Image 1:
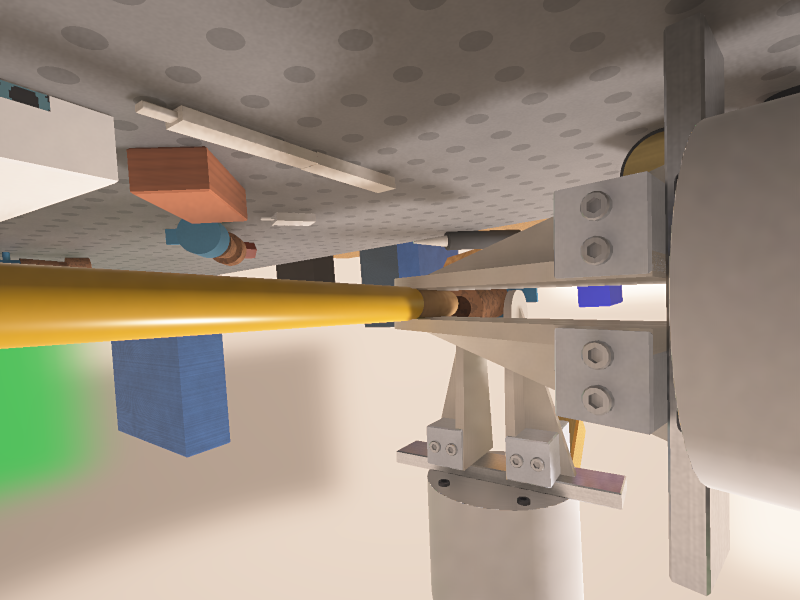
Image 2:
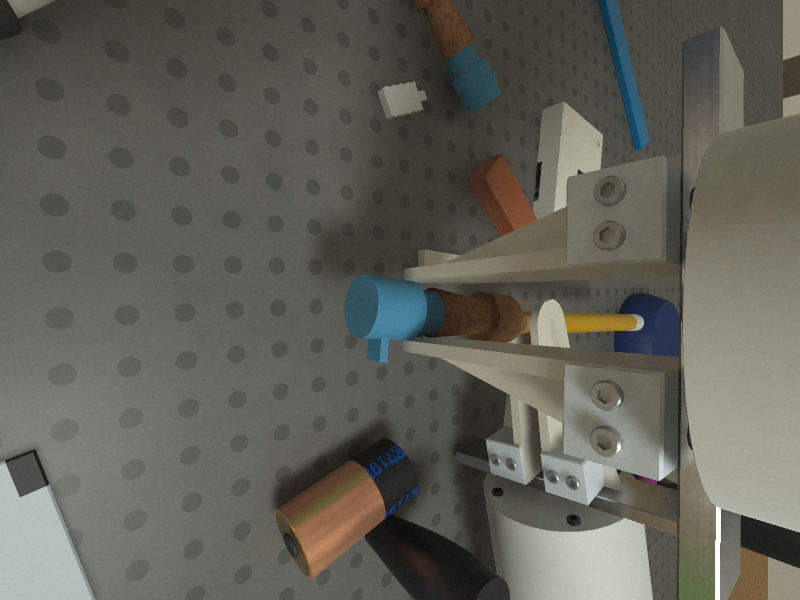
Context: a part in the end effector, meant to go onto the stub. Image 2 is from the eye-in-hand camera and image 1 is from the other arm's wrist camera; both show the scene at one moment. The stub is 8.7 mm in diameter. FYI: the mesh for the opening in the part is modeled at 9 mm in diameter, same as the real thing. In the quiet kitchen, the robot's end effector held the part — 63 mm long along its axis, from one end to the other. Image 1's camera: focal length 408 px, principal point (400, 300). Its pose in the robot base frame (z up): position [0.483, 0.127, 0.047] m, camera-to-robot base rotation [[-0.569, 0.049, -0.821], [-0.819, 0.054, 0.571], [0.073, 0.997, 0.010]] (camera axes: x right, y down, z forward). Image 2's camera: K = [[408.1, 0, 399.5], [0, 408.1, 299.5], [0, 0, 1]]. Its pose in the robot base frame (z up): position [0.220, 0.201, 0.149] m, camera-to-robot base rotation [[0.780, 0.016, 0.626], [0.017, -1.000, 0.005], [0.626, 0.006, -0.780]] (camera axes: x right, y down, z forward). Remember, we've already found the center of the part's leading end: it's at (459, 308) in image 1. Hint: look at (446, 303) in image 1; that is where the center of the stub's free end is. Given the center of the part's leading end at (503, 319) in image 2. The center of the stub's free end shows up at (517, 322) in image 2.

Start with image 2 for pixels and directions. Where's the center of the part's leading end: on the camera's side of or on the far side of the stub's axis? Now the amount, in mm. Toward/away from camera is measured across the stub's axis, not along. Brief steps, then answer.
Image 2: leading end at (503, 319), stub at (517, 322)
Image 1: leading end at (459, 308), stub at (446, 303)
Let g be the gap along the axis, d the offset away from image 2's camera, and s the offset downward in image 2
s ≈ -1.4 mm
In image 2 it looks 5.4 mm out along the axis: 0.53 g + 0.85 d + 0.01 s = 5.4
In image 1 it looks 1.7 mm across the axis (down is positive): -1.0 d = 1.7
Solving: g = 12.9 mm, d = -1.7 mm
Answer: 1.7 mm to the camera's side
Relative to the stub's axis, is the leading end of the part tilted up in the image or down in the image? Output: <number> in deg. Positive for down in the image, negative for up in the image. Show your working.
Leading end at (503, 319)
50 mm back along its center line: (397, 309)
If it were straight, that would be at (406, 318)
The difference has a component of 8.9 px up in the image
At about 3.3 px/mm, that's 8.9 / 3.3 = 2.7 mm
Its rear end leans asin(2.7 / 50) = 3° that way, so its leading end points down in the image
Answer: 3
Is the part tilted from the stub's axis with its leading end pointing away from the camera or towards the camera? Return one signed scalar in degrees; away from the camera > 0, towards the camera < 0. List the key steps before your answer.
If it were straight, the part would be seen about 34° from end-on
It's seen about 39° from end-on
Its rear end leans 39 - 34 = 5° away from the camera, so its leading end points towards the camera
Answer: -5
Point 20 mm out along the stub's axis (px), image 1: (470, 303)
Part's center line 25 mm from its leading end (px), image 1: (482, 302)
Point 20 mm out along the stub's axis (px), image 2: (488, 322)
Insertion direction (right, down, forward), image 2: [0.74, 0.04, 0.67]
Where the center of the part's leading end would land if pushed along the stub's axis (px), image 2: (521, 319)
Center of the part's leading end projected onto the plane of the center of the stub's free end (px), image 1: (442, 308)
